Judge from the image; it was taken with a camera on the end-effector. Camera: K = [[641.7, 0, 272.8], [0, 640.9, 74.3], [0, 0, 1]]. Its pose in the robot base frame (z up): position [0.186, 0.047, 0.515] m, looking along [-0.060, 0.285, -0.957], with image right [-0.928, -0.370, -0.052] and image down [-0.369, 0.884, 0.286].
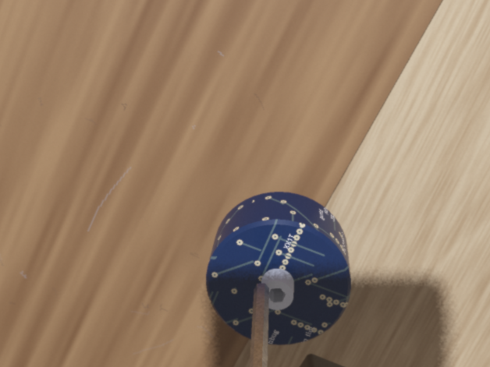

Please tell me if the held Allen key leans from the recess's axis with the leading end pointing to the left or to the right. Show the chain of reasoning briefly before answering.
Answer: Leading end at (261, 288)
20 mm back along its center line: (259, 342)
If it were straight, that would be at (255, 338)
The difference has a component of 3.8 px to the right
At about 4.19 px/mm, that's 3.8 / 4.19 = 0.9 mm
Its rear end leans asin(0.9 / 20) = 3° that way, so its leading end points to the left
So: left
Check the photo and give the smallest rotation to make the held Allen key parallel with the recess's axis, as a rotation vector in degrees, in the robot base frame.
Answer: [2, 3, 0]
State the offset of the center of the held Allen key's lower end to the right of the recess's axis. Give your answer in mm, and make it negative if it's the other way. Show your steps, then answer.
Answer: Leading end at (261, 288), recess at (276, 295)
Gap along the axis ≈ 1.6 mm
Pushed straight in, it lands at (262, 284)
Its miss has a component of 15.5 px to the left
Scale that way ≈ 3.69 px/mm
Offset = 15.5 / 3.69 = 4.2 mm
So: -4.2
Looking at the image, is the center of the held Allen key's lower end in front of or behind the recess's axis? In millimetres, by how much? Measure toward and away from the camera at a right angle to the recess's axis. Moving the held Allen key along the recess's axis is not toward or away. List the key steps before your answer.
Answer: Leading end at (261, 288), recess at (276, 295)
Gap along the axis ≈ 1.6 mm
Pushed straight in, it lands at (262, 284)
Its miss has a component of 9.5 px toward the viewer
Scale that way ≈ 3.16 px/mm
Offset = 9.5 / 3.16 = 3.0 mm
So: 3.0 mm in front
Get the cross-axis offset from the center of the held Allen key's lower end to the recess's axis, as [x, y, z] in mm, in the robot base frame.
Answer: [-4.9, 1.7, 0.0]
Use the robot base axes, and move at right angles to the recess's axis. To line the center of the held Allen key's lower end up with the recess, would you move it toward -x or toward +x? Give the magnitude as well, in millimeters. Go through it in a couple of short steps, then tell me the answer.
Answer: Move to the right ≈ 4.2 mm, along [-0.96, -0.29, 0.00]
Move away from the viewer ≈ 3.0 mm, along [-0.29, 0.96, 0.00]
x: 4.2 × -0.96 + 3.0 × -0.29 = -4.9 mm
So: 4.9 mm -x
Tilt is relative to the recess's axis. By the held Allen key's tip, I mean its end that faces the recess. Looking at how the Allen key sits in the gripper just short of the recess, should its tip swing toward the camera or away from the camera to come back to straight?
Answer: Its tip should swing 3° away from the camera.
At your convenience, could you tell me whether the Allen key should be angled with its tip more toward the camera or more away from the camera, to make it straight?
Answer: Away
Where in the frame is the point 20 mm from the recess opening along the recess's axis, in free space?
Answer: (272, 346)
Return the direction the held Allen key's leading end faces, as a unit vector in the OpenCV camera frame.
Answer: [0.01, -0.34, 0.94]
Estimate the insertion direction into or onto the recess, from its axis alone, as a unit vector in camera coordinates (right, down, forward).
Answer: [0.05, -0.29, 0.96]
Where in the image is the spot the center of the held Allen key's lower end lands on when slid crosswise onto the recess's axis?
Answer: (276, 299)
